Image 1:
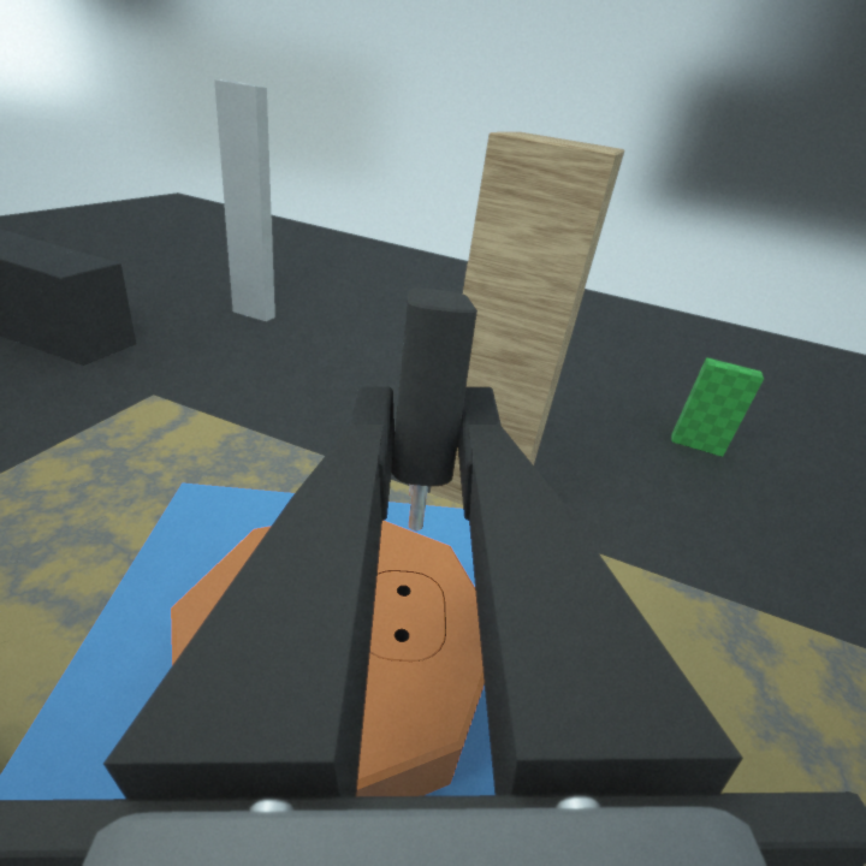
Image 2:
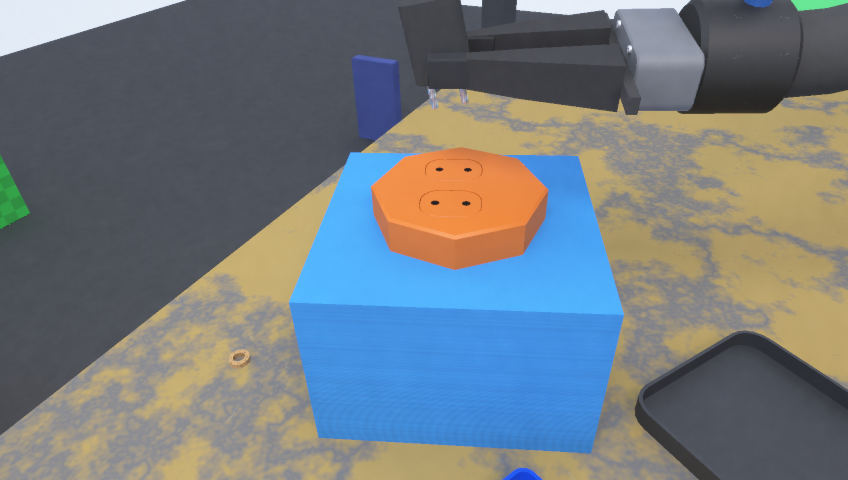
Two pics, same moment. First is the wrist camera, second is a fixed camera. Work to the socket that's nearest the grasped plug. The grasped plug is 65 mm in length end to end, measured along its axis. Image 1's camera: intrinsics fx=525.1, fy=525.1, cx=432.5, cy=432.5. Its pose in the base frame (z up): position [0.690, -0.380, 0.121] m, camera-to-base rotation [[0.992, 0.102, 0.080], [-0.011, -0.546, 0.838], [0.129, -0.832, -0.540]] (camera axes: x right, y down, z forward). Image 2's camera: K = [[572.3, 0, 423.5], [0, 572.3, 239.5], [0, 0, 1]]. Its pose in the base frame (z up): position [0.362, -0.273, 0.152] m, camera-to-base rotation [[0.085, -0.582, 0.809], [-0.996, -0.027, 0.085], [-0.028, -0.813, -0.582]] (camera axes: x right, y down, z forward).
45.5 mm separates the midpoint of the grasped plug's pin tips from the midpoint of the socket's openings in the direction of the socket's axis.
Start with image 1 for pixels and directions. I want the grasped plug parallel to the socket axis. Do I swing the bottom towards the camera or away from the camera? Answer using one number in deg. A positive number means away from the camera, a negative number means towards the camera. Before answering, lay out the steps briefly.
Bottom at [415, 511]
50 mm back along its center line: [434, 353]
If it were straight, that would be at [436, 366]
The difference has a component of 14.9 px away from the camera
At about 1.58 px/mm, that's 14.9 / 1.58 = 9.4 mm
Its rear end leans asin(9.4 / 50) = 11° that way, so its bottom points towards the camera
Final answer: 11
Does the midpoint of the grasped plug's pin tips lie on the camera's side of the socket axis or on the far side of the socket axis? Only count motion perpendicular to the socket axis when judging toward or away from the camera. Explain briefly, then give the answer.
Image 1: bottom at [415, 511], socket at [402, 612]
Image 2: bottom at [450, 105], socket at [453, 169]
Let g be the gap along the axis, d the offset away from image 1's camera, and s the offset to the right in image 1
s ≈ -0.9 mm
In image 1 it looks 29.8 mm out along the axis: 0.62 g + 0.79 d = 29.8
In image 2 it looks 39.6 mm out along the axis: 0.88 g + 0.06 d + 0.48 s = 39.6
Solving: g = 45.3 mm, d = 2.1 mm
Final answer: far side
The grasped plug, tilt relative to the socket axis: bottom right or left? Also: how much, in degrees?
right, 1 degree
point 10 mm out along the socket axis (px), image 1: [405, 593]
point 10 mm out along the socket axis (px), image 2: [453, 156]
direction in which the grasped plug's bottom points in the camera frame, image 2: [0.22, 0.80, 0.56]
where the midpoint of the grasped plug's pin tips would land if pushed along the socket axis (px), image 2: [450, 170]
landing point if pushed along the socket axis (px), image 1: [401, 606]
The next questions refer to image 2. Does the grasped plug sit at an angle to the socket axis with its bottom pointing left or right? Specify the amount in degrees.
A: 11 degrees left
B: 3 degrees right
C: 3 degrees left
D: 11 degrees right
D
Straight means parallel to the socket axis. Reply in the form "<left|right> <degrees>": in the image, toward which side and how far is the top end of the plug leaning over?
left 11
